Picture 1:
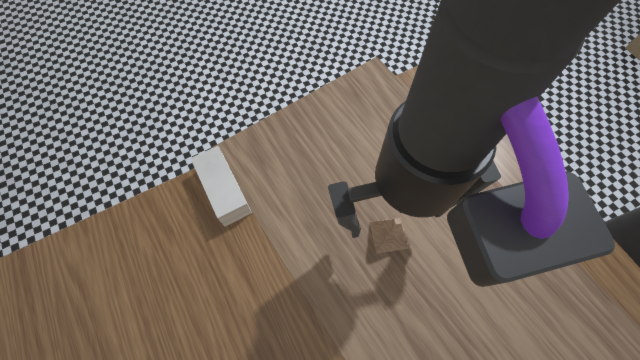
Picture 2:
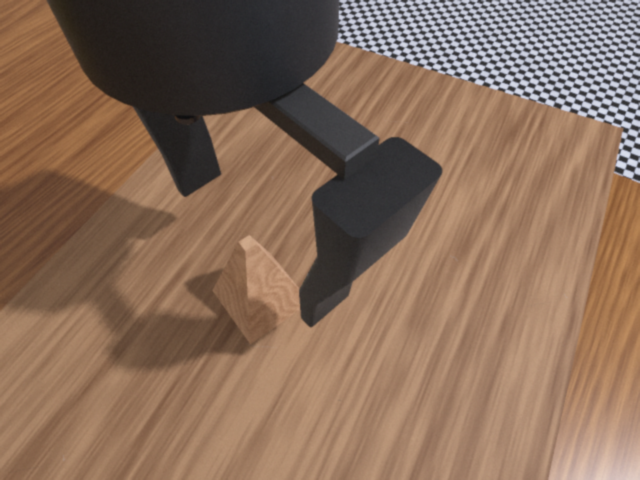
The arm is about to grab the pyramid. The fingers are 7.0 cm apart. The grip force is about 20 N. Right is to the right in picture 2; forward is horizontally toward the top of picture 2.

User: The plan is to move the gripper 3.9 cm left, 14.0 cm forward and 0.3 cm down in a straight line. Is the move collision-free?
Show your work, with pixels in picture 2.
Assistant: Path of the gripper's tip: (257, 238) to (207, 29)
Height above the table: 4.2 cm to 3.9 cm
Nothing is in the way.
Answer: Yes
